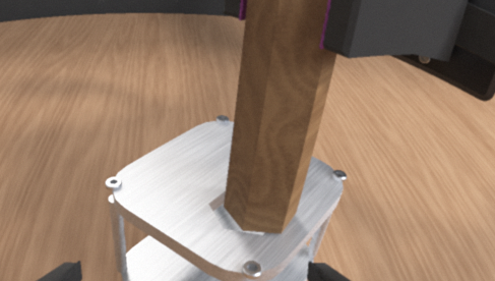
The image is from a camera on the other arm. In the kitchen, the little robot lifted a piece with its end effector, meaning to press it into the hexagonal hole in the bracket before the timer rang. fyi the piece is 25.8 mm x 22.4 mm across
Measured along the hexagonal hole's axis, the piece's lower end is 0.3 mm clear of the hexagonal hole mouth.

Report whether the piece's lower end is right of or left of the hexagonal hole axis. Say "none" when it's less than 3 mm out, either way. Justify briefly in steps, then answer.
Bottom at (260, 211), hexagonal hole at (245, 209)
Gap along the axis ≈ 0.3 mm
Pushed straight in, it lands at (259, 211)
Its miss has a component of 14.5 px right
Scale that way ≈ 2.86 px/mm
Offset = 14.5 / 2.86 = 5.1 mm
Answer: right
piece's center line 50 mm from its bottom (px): (285, 77)
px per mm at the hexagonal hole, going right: 2.9
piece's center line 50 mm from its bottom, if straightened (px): (287, 77)
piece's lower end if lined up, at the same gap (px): (245, 208)
